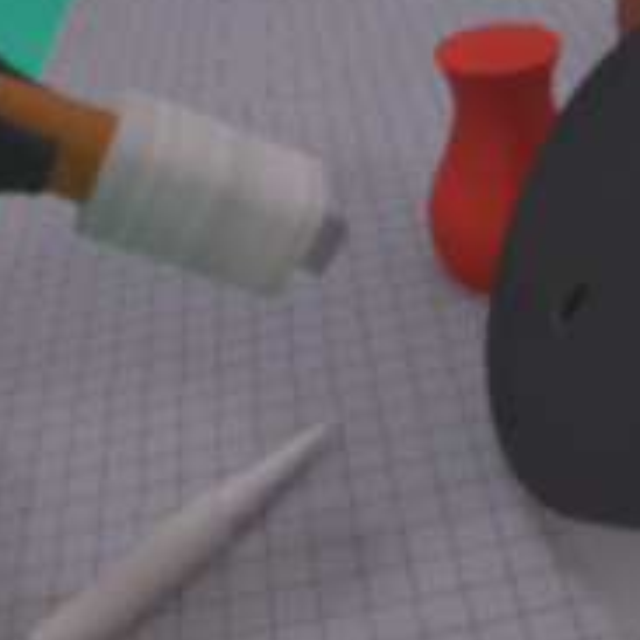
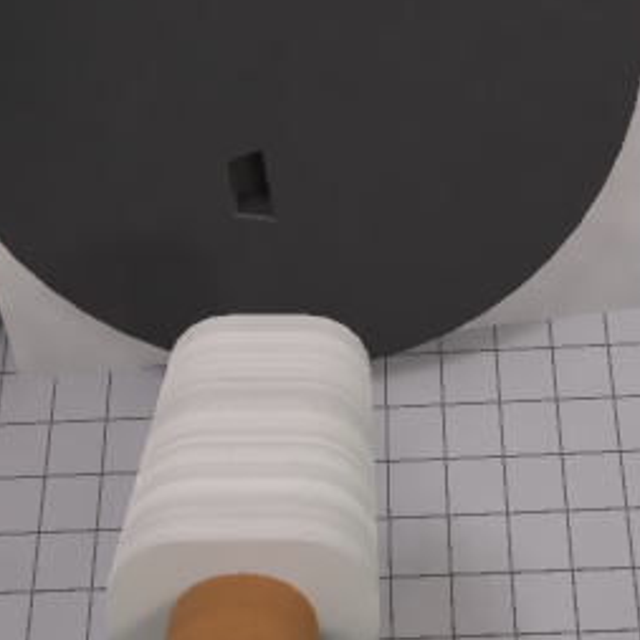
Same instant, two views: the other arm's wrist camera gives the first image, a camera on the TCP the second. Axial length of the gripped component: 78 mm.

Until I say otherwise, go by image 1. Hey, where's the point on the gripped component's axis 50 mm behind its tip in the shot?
x=111, y=164

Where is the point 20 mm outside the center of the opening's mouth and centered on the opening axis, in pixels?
x=499, y=280

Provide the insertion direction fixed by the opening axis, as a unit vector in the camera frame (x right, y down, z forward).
[0.82, 0.23, 0.52]

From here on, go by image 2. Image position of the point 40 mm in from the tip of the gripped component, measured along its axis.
x=254, y=568

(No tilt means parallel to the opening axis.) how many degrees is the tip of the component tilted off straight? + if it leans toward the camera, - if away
-2°

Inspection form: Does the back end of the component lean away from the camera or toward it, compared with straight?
The back end leans 2° toward the camera.

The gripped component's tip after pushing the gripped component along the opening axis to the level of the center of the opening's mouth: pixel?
x=288, y=184

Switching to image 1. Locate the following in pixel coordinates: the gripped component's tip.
x=336, y=244

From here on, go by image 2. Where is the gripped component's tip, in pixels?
x=275, y=372

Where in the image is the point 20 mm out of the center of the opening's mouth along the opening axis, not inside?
x=242, y=235

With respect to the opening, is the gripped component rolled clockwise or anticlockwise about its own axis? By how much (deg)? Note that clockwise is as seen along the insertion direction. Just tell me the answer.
Clockwise, 7 degrees

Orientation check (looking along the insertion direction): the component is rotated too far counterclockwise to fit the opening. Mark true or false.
False

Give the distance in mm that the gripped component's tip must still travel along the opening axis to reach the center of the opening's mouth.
62.5 mm

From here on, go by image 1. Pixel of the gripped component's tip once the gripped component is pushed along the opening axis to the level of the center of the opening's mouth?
x=578, y=321

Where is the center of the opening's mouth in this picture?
x=569, y=303

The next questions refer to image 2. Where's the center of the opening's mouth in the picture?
x=249, y=187

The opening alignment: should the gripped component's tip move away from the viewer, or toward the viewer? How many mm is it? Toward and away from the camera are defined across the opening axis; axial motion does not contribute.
Away, 1.4 mm

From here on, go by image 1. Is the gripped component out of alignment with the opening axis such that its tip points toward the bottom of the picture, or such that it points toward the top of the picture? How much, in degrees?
Down, 3 degrees

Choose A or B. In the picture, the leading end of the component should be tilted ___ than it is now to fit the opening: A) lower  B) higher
B
